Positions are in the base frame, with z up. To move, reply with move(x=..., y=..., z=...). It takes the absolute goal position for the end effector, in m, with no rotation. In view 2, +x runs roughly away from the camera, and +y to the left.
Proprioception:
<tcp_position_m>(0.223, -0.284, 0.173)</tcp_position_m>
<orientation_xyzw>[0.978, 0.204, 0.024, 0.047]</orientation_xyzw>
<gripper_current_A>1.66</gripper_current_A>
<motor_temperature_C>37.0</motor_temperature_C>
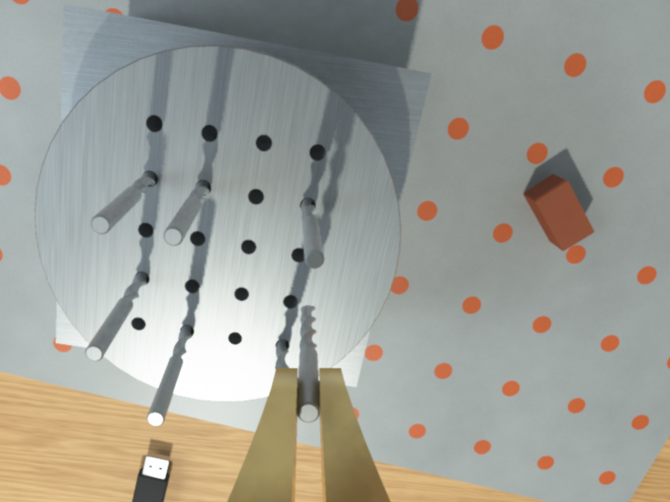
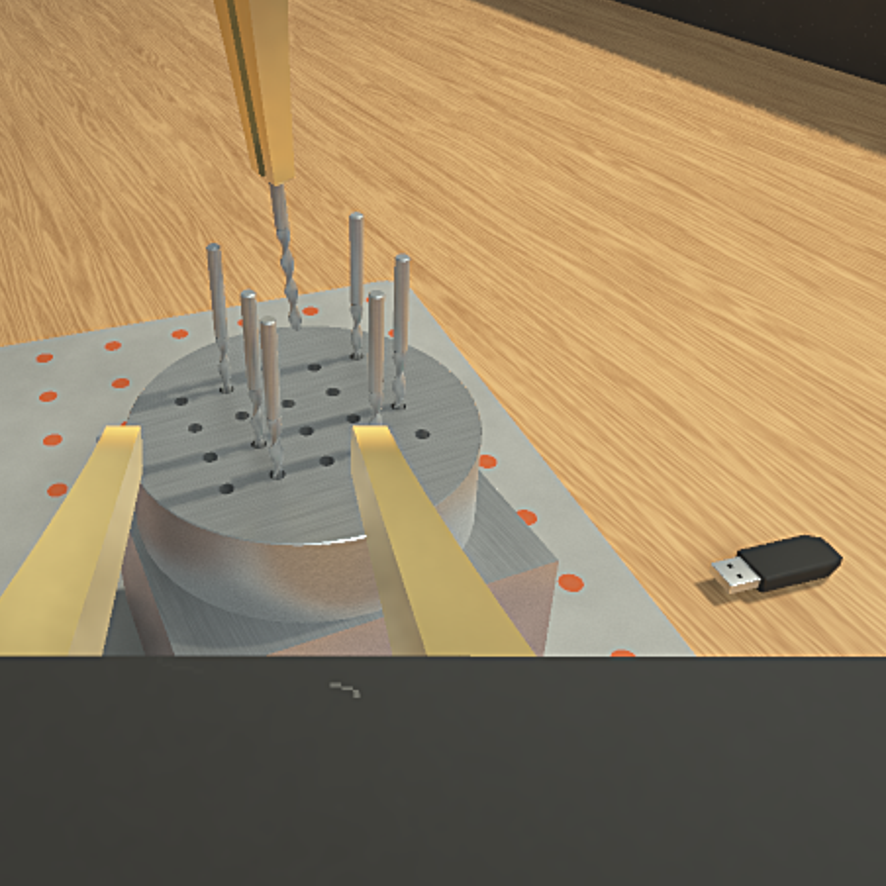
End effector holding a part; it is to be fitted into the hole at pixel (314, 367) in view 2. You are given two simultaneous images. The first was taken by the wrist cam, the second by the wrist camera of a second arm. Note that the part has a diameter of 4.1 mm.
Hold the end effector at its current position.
move(x=0.223, y=-0.284, z=0.173)
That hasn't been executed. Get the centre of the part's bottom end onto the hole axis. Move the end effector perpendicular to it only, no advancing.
move(x=0.220, y=-0.289, z=0.173)
